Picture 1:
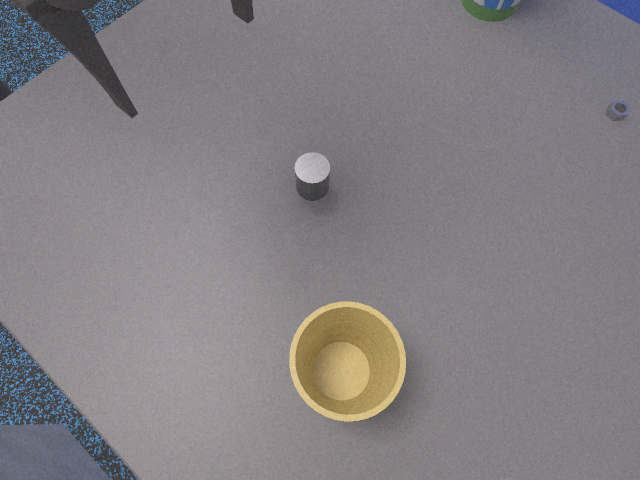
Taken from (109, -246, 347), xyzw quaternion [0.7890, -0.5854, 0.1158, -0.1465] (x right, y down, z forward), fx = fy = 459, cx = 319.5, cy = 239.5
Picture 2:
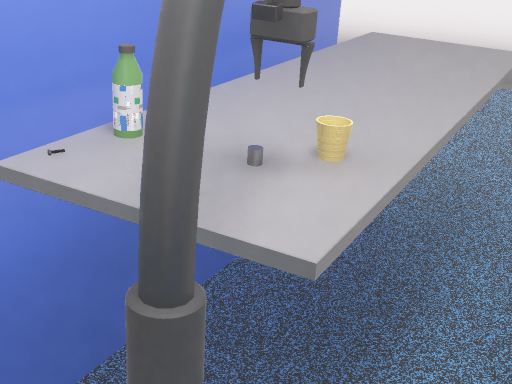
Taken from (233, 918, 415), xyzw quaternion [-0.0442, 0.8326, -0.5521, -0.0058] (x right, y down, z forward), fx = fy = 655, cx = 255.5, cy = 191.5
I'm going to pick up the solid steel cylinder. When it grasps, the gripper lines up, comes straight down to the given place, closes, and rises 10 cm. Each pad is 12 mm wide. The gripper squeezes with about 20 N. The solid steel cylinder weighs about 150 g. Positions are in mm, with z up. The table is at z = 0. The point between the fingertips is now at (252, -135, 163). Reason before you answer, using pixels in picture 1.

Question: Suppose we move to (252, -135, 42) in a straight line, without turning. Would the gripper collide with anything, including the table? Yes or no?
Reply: Path of the gripper's tip: (188, 61) to (229, 178)
Height above the table: 163 mm to 42 mm
Nothing is in the way.
Answer: No
